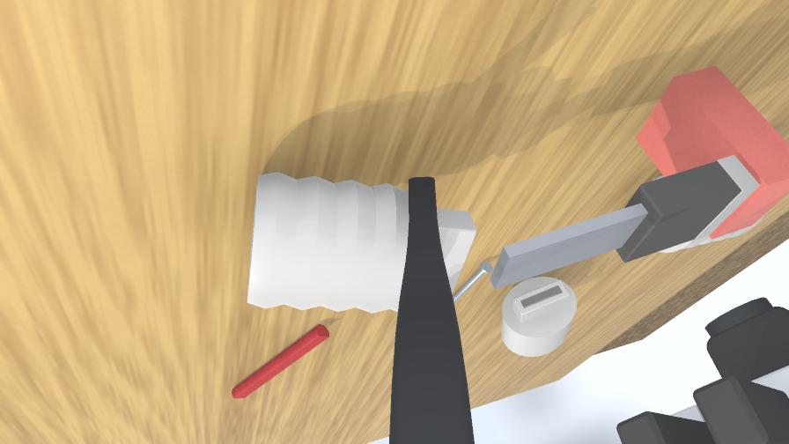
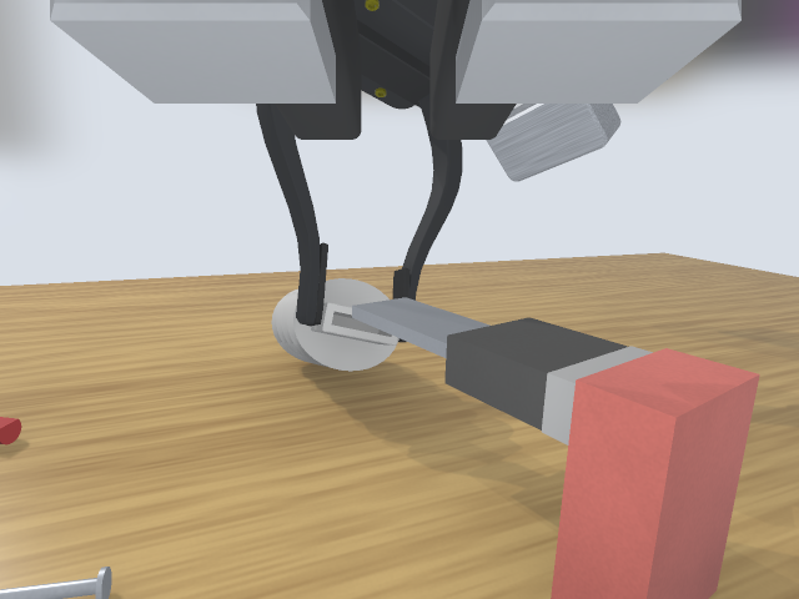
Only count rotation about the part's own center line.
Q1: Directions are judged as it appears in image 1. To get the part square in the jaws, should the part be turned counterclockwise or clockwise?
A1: Clockwise
